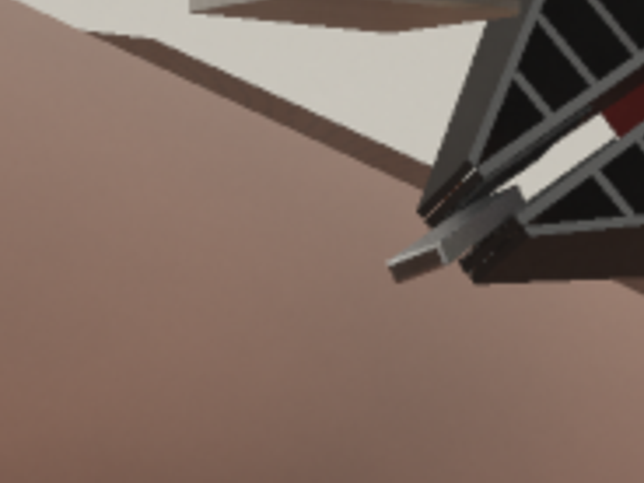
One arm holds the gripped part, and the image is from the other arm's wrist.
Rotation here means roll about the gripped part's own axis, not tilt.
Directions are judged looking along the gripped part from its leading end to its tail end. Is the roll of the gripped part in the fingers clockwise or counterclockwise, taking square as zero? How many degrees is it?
clockwise, 18°

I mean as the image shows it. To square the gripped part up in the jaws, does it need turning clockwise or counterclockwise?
counterclockwise

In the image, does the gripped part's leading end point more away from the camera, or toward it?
toward
